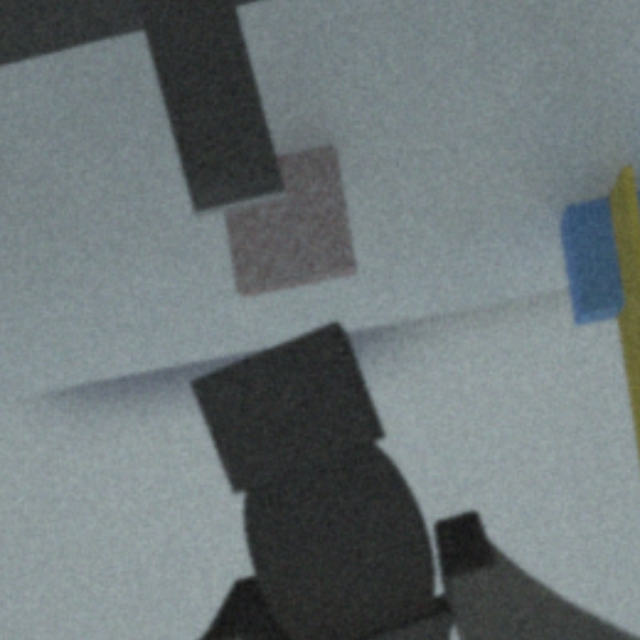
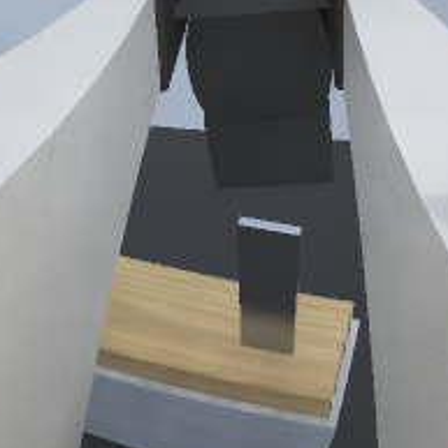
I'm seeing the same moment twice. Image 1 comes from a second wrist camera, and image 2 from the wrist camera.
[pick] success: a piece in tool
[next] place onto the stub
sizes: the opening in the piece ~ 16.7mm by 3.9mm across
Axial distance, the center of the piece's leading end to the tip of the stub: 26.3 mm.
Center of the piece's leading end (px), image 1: (269, 355)
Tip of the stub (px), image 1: (240, 204)
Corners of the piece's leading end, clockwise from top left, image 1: (187, 381), (337, 319), (346, 330), (208, 387)
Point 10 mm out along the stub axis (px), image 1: (256, 263)
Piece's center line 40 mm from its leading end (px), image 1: (358, 586)
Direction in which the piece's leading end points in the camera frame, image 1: [-0.36, -0.93, -0.04]
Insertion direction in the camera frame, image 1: [-0.26, -0.96, -0.04]
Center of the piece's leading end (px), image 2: (275, 167)
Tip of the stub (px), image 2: (269, 225)
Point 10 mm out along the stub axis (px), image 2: (270, 198)
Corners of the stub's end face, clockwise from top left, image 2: (240, 216), (302, 227), (299, 235), (237, 224)
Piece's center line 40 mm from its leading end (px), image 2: (256, 14)
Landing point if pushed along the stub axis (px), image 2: (273, 244)
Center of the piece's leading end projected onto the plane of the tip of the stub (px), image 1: (225, 195)
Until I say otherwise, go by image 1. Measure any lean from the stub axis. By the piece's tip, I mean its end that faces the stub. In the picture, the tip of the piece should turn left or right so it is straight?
right
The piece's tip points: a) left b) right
a
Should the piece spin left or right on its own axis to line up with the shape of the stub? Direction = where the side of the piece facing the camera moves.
Right
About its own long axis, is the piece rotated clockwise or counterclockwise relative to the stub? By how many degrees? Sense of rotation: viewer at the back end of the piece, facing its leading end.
Counterclockwise, 12.9°
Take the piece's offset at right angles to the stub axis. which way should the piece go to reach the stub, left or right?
right
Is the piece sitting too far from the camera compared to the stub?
No
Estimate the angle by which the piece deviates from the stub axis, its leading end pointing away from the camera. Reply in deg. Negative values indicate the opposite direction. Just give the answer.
-0.1
